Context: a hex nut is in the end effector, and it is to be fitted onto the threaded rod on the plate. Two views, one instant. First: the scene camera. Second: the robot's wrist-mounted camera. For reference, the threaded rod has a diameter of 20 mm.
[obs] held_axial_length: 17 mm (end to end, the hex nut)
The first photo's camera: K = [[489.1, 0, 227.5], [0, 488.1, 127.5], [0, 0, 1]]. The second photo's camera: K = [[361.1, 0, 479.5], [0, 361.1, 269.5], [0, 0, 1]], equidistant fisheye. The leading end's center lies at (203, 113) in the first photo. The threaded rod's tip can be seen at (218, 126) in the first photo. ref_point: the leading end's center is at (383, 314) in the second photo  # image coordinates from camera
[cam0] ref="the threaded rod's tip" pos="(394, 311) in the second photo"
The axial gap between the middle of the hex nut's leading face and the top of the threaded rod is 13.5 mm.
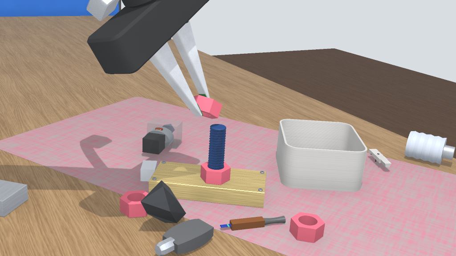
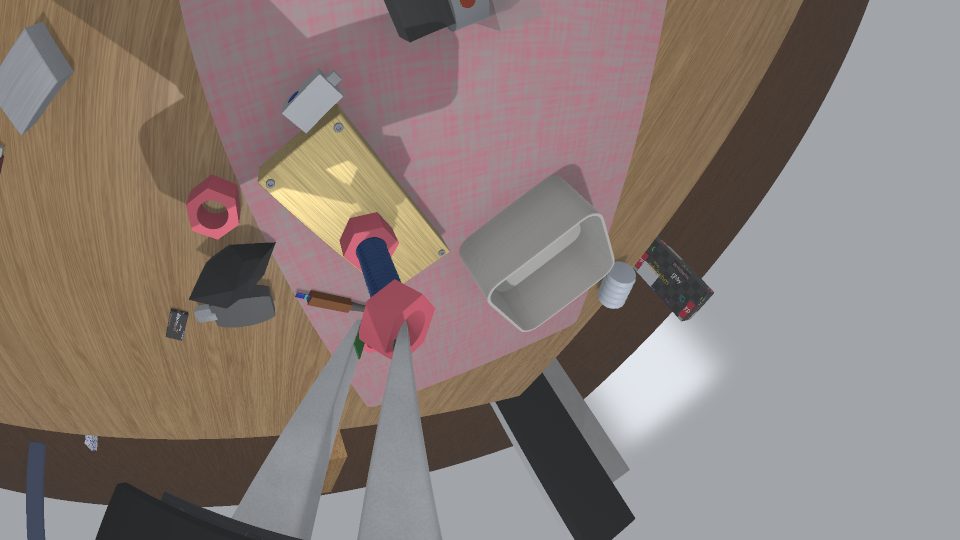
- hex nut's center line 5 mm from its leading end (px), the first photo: (204, 109)
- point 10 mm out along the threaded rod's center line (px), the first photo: (218, 118)
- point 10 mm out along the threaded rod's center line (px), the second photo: (399, 325)
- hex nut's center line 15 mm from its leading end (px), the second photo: (407, 328)
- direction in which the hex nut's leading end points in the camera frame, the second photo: [-0.85, -0.38, 0.36]
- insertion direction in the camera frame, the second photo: [-0.43, -0.67, 0.60]
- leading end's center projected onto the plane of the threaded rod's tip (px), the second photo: (376, 294)
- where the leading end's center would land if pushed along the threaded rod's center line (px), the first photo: (202, 124)
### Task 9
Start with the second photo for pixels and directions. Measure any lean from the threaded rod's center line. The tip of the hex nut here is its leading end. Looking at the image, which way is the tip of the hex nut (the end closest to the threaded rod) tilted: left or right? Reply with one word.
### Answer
left
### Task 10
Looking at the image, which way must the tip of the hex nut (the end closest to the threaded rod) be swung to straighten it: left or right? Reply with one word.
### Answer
right
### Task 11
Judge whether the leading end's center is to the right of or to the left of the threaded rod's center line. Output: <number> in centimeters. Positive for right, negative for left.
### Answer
-0.6
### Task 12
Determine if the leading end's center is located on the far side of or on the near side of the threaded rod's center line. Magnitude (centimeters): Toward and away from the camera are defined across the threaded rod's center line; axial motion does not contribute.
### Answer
near side, 1.8 cm
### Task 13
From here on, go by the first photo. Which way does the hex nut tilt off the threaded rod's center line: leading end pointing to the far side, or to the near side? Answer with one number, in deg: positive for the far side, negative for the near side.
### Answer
-29
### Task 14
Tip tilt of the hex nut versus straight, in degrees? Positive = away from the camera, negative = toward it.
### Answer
-29°
